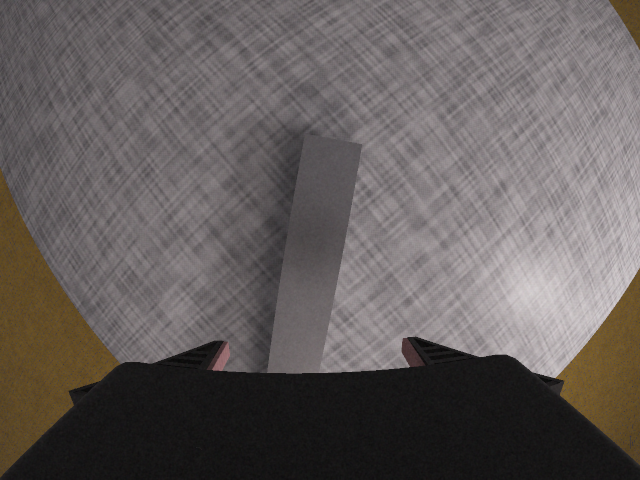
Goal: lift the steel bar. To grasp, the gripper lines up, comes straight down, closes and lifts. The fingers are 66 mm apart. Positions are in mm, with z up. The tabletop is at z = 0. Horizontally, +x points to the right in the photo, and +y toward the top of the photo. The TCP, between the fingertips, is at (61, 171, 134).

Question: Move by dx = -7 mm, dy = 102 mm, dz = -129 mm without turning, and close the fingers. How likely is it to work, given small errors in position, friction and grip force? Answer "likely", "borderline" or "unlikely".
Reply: unlikely

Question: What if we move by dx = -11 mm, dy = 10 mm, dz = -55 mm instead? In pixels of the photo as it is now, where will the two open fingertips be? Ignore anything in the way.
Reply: (234, 284) and (356, 283)

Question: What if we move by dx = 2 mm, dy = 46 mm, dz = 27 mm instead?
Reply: (196, 235) and (445, 230)

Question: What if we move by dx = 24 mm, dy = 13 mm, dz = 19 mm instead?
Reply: (284, 340) and (483, 326)

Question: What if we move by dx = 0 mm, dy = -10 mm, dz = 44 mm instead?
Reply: (197, 446) and (437, 441)

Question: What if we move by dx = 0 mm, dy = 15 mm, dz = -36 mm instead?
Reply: (245, 285) and (383, 282)

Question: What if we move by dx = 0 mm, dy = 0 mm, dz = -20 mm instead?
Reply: (240, 327) and (389, 325)

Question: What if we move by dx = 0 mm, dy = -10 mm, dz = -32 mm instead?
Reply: (247, 336) and (382, 333)
